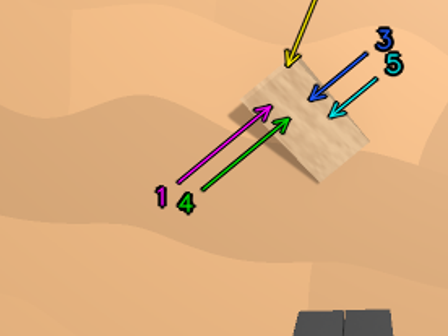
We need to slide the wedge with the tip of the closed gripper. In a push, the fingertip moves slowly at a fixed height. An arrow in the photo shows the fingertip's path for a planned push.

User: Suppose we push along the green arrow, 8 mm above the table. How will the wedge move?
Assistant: It slides along with almost no turn.
